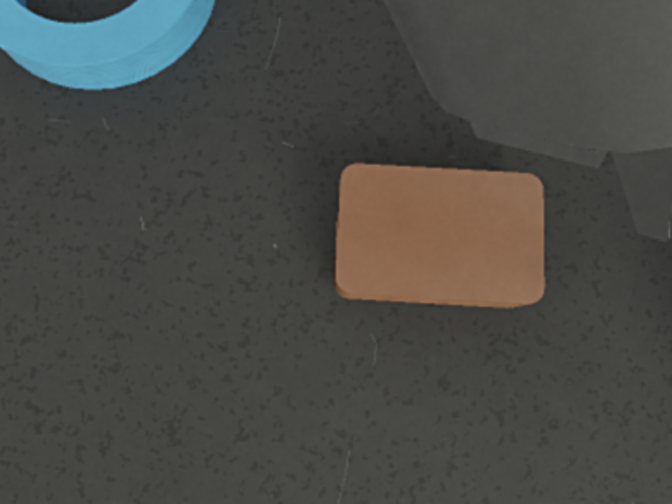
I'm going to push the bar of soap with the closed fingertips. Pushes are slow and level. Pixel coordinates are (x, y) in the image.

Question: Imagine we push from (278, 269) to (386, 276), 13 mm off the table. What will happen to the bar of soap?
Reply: It slides, and turns counterclockwise by about 10° (seen from above).
